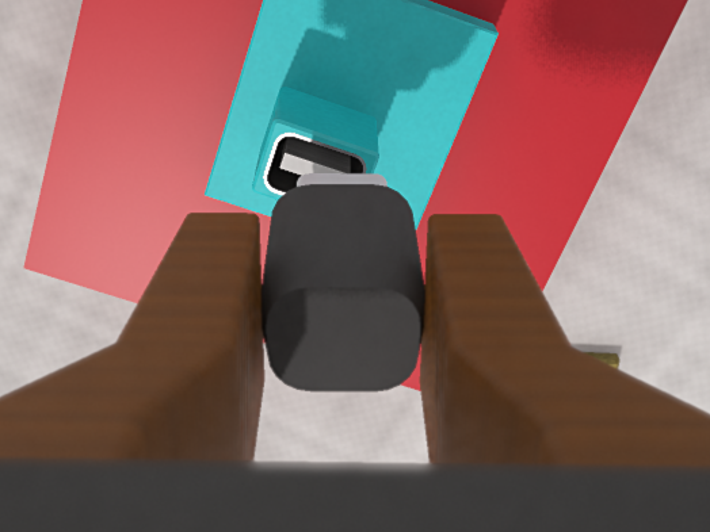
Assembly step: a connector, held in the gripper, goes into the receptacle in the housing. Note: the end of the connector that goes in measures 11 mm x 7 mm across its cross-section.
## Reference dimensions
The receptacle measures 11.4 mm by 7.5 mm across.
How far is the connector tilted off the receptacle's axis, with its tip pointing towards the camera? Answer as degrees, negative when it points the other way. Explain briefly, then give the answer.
If it were straight, the connector would be seen about 21° from end-on
It's seen about 21° from end-on
Its back end leans 21 - 21 = 0°
Answer: 0

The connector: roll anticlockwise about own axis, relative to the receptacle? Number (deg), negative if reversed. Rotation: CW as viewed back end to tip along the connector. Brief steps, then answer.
Across its tip, its midline runs from (296, 200) to (386, 200)
Matched to the receptacle, that would run from (299, 186) to (383, 214)
So it's rolled about 19° anticlockwise
Answer: 19

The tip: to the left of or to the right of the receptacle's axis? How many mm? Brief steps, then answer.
Tip at (341, 200), receptacle at (314, 173)
Gap along the axis ≈ 6.1 mm
Pushed straight in, it lands at (341, 183)
Its miss has a component of 27.5 px to the right
Scale that way ≈ 7.87 px/mm
Offset = 27.5 / 7.87 = 3.5 mm
Answer: 3.5 mm right

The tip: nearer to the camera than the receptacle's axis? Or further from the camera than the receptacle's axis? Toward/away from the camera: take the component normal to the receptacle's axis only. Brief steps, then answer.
Tip at (341, 200), receptacle at (314, 173)
Gap along the axis ≈ 6.1 mm
Pushed straight in, it lands at (341, 183)
Its miss has a component of 8.4 px further from the camera
Scale that way ≈ 7.52 px/mm
Offset = 8.4 / 7.52 = 1.1 mm
Answer: further

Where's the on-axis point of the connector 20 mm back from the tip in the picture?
(342, 270)

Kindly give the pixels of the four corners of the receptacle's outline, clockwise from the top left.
(281, 131), (367, 161), (347, 213), (263, 185)

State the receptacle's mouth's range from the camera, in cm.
13.6 cm

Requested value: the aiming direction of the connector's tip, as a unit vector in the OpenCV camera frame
[0.02, -0.50, 0.86]

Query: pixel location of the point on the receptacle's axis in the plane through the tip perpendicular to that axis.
(313, 190)

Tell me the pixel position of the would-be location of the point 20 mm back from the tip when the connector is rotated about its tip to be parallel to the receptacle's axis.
(340, 268)
